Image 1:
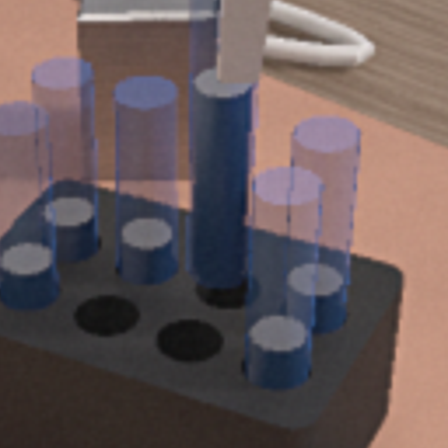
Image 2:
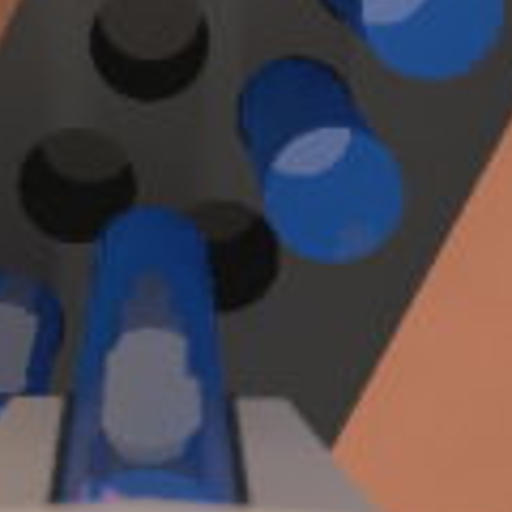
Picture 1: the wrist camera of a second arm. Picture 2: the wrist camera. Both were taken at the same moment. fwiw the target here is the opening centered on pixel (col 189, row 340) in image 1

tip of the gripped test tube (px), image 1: (218, 271)
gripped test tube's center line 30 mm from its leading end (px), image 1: (222, 137)
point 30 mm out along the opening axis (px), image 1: (191, 211)
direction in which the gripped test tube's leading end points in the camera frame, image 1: [0.10, 0.76, 0.64]
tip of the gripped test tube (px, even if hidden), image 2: (151, 259)
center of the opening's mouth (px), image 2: (76, 186)
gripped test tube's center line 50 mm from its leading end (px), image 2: (149, 425)
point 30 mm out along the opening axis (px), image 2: (62, 254)
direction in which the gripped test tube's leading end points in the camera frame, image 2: [0.00, -0.19, 0.98]
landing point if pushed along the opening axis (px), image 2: (151, 236)
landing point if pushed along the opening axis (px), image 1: (217, 313)
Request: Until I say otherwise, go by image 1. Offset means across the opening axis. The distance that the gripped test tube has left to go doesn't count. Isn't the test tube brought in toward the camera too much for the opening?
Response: No
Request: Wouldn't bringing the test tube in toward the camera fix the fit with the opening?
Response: Yes
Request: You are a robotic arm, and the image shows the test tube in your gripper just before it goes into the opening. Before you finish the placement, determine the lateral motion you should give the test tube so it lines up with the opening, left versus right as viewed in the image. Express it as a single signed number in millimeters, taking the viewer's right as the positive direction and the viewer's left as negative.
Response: -5 mm
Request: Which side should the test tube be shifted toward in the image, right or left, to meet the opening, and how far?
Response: Left, 5 mm
